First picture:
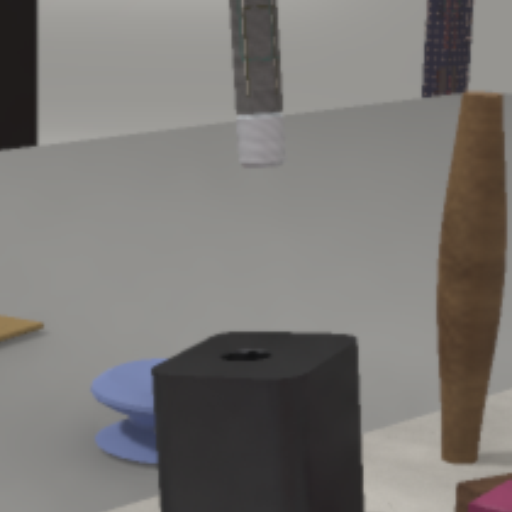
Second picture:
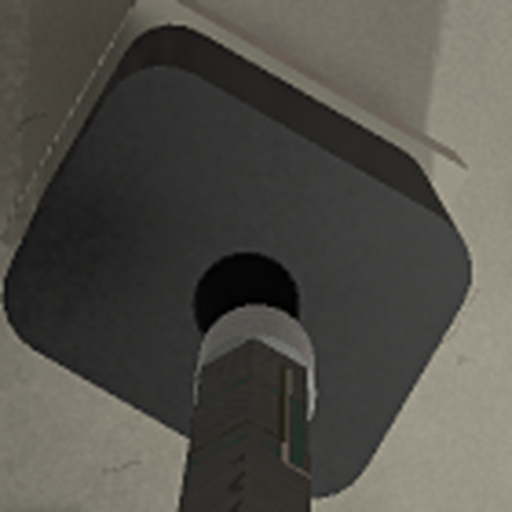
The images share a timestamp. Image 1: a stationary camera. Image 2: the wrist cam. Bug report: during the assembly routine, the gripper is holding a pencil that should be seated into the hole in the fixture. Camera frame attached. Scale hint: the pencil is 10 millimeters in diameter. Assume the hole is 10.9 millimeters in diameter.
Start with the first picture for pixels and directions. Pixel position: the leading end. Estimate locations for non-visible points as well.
(262, 166)
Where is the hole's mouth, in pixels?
(246, 355)
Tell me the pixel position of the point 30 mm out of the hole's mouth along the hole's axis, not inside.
(239, 217)
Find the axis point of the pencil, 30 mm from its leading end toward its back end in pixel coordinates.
(254, 22)
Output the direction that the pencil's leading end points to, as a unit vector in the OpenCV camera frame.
[0.06, 0.99, 0.15]
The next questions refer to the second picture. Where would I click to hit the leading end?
(256, 359)
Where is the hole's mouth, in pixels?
(246, 305)
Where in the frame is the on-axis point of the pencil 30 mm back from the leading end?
(249, 476)
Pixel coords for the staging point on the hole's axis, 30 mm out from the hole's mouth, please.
(251, 386)
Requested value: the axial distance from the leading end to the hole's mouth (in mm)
40.5 mm
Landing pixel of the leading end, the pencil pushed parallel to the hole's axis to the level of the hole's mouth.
(249, 254)
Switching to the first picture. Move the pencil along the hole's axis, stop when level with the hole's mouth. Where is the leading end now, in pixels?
(272, 353)
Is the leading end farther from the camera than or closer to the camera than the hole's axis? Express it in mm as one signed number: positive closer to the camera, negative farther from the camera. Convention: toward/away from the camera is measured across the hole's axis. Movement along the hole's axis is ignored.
-0.4
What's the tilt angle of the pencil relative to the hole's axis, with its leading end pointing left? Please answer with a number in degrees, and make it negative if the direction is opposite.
0
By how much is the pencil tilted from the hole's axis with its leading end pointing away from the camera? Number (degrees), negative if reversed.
-2
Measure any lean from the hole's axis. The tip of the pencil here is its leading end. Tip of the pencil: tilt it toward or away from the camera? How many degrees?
Away, 2°
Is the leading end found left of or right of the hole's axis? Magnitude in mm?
Right, 5.5 mm
